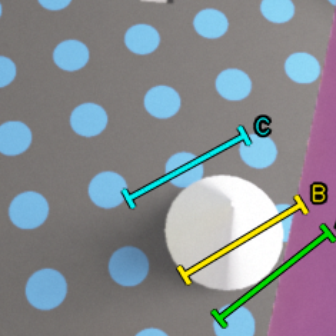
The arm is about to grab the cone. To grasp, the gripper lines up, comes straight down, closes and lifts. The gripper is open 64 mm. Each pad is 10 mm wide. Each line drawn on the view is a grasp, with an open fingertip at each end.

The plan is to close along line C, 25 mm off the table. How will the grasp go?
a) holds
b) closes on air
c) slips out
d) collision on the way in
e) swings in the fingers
b
